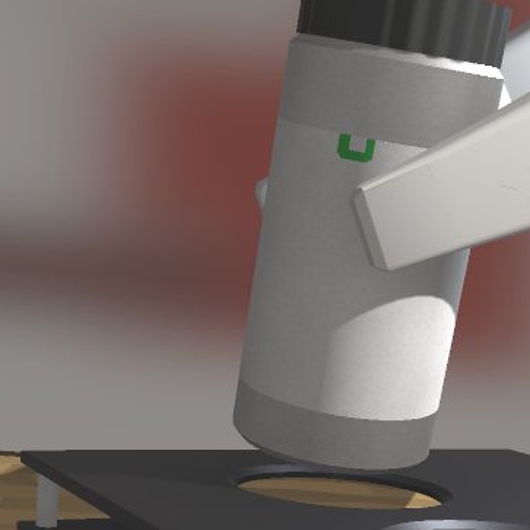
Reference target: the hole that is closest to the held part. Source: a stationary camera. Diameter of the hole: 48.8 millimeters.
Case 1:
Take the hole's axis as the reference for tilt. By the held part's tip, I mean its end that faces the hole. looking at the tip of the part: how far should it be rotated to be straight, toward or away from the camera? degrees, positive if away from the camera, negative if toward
-9°
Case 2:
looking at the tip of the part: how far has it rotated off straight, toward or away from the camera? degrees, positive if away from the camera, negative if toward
+9°
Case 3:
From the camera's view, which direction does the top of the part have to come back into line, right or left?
Left
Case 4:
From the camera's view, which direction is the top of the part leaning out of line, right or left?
Right
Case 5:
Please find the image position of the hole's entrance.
[340, 485]
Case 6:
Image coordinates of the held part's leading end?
[329, 441]
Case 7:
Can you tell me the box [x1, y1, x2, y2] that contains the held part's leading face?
[239, 413, 418, 474]
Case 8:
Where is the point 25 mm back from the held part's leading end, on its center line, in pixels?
[347, 339]
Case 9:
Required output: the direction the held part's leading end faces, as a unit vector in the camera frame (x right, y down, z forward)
[-0.17, 0.94, 0.29]
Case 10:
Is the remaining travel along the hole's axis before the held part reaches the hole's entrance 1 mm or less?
no
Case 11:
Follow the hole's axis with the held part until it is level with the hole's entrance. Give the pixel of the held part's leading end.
[326, 481]
